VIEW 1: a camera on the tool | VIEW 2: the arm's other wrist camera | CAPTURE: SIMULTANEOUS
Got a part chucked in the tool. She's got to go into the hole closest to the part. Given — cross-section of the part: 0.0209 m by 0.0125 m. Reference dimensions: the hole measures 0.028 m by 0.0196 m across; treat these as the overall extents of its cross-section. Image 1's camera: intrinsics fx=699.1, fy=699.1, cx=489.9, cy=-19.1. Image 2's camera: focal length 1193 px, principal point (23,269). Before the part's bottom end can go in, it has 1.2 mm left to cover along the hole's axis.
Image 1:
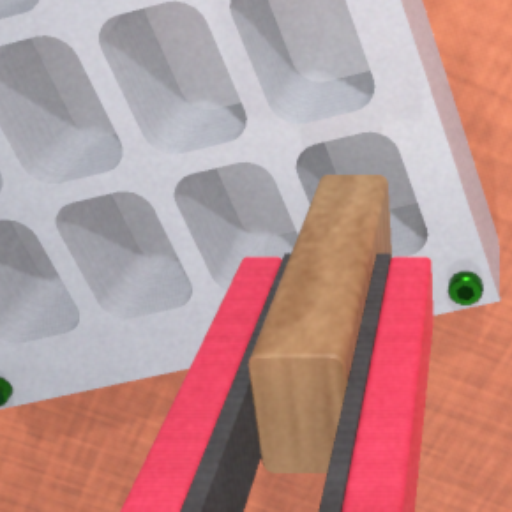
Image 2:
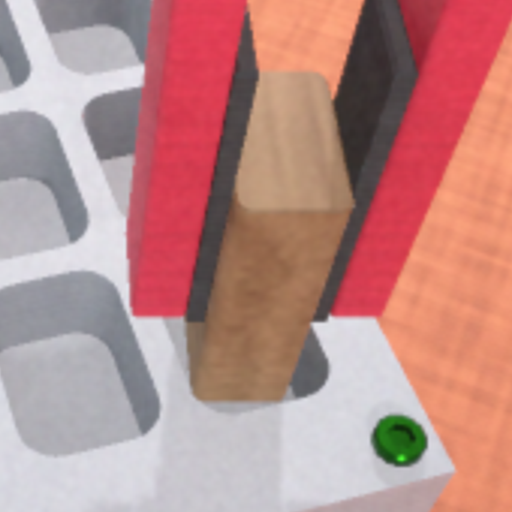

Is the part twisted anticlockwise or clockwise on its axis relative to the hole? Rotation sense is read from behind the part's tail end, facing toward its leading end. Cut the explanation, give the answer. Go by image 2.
Clockwise
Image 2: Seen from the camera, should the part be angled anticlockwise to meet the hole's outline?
Yes
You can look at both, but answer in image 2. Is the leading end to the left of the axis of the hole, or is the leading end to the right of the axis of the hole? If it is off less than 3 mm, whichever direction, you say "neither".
neither
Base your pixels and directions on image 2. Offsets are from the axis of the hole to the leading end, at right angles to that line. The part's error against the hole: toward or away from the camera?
Toward
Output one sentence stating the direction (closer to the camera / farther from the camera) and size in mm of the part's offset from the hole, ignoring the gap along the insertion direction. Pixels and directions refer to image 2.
The part is 3.7 mm closer to the camera.
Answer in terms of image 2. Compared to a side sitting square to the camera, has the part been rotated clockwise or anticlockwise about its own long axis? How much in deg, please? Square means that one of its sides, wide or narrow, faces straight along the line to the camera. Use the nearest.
Anticlockwise, 18 deg
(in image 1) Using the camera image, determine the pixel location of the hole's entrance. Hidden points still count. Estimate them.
(363,201)
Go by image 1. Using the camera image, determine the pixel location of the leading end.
(356,221)
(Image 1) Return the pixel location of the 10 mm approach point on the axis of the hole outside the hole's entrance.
(353,237)
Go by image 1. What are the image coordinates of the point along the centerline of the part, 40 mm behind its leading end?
(302,415)
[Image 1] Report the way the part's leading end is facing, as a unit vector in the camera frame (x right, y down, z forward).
[0.00, -0.32, 0.95]
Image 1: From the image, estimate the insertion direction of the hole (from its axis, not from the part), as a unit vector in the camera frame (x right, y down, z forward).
[0.00, -0.32, 0.95]
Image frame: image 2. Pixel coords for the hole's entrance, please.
(235,320)
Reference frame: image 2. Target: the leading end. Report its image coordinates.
(231,336)
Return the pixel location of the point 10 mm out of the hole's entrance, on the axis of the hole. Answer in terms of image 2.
(246,278)
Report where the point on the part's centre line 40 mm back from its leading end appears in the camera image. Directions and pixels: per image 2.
(283,139)
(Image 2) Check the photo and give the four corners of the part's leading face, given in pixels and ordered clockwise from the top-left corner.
(179,274), (268,274), (287,403), (191,403)
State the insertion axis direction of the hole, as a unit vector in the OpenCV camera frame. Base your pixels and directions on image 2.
[0.00, 0.59, 0.81]
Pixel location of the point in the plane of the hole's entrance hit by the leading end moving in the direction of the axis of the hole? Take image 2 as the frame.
(230,341)
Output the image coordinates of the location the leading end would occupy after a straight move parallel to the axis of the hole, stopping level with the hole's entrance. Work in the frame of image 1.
(358,217)
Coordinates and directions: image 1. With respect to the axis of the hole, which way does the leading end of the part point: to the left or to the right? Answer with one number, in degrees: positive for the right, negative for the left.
0
